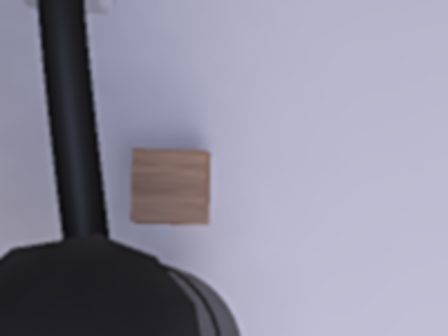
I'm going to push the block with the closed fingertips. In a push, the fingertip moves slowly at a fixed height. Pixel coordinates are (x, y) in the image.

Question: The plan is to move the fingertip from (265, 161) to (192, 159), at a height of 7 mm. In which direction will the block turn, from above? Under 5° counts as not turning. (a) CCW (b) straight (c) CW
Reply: a
